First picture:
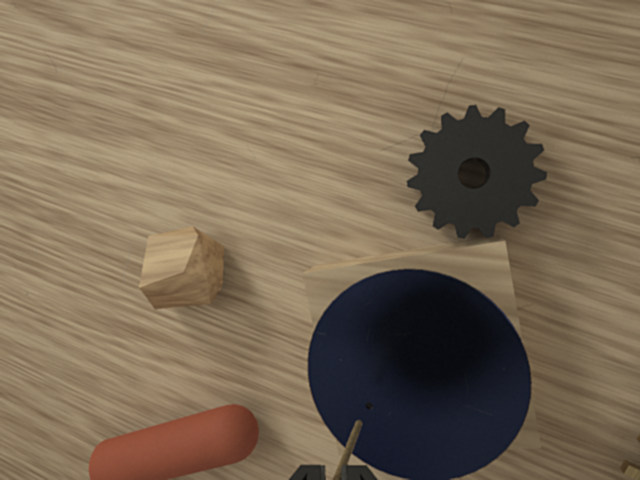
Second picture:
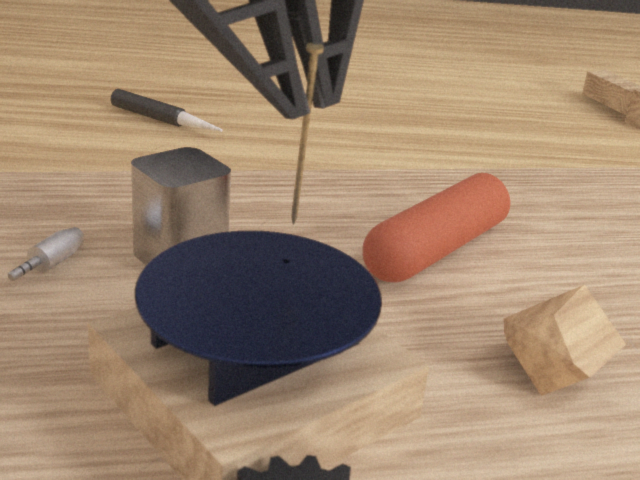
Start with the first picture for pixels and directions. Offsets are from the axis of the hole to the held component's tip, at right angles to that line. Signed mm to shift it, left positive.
-1.1 mm
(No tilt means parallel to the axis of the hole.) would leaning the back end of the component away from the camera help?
yes
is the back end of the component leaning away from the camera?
no
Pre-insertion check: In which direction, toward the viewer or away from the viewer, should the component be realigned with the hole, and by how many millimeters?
Away from the viewer, 1.4 mm
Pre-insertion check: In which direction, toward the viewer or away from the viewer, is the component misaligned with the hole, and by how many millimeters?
Toward the viewer, 1.4 mm
